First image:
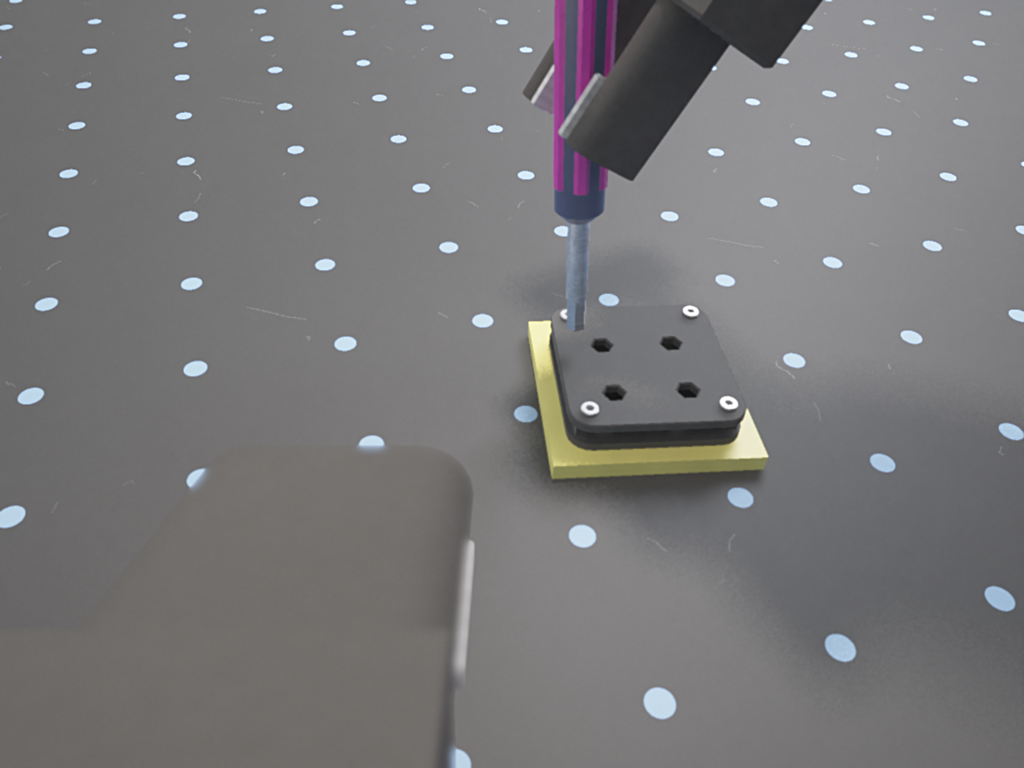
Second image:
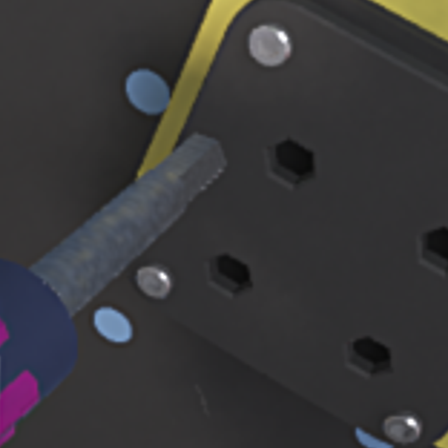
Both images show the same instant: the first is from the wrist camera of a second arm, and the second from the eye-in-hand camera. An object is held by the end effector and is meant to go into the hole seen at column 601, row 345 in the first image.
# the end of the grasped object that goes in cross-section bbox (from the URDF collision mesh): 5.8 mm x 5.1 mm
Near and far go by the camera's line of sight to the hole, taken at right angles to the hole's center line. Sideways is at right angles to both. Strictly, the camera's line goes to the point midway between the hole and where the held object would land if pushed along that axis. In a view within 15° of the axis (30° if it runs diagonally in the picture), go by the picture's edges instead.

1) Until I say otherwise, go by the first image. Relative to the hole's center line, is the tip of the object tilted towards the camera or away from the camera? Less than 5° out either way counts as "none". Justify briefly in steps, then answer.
Tip at [575, 326]
50 mm back along its center line: [580, 160]
If it were straight, that would be at [594, 166]
The difference has a component of 5.3 px away from the camera
At about 1.93 px/mm, that's 5.3 / 1.93 = 2.7 mm
Its back end leans asin(2.7 / 50) = 3° that way, so its tip points towards the camera
Answer: none
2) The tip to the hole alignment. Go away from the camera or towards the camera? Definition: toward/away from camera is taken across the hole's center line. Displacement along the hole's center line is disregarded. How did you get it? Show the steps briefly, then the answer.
The first image: tip at [575, 326], hole at [601, 345]
The second image: tip at [205, 155], hole at [290, 164]
Let g be the gap along the axis, d the offset away from the first image's camera, and s the offset to the right in the first image
s ≈ -8.2 mm
In the first image it looks 4.1 mm out along the axis: 0.77 g + 0.63 d + 0.01 s = 4.1
In the second image it looks 4.6 mm out along the axis: 0.6 g - 0.79 d + 0.11 s = 4.6
Solving: g = 6.9 mm, d = -1.8 mm
Answer: away
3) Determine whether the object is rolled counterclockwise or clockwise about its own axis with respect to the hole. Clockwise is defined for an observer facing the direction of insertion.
counterclockwise
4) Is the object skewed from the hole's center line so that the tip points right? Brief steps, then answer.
Tip at [575, 326]
50 mm back along its center line: [580, 160]
If it were straight, that would be at [594, 166]
The difference has a component of 14.8 px left
At about 4.09 px/mm, that's 14.8 / 4.09 = 3.6 mm
Its back end leans asin(3.6 / 50) = 4° that way, so its tip points right
Answer: yes
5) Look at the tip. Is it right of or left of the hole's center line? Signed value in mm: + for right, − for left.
-8.2
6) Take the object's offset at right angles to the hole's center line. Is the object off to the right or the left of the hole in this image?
The left
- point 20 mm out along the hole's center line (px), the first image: [610, 289]
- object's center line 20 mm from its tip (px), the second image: [114, 236]
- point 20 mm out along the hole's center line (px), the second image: [219, 260]
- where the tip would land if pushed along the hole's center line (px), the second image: [229, 126]
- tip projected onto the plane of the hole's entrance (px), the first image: [573, 345]
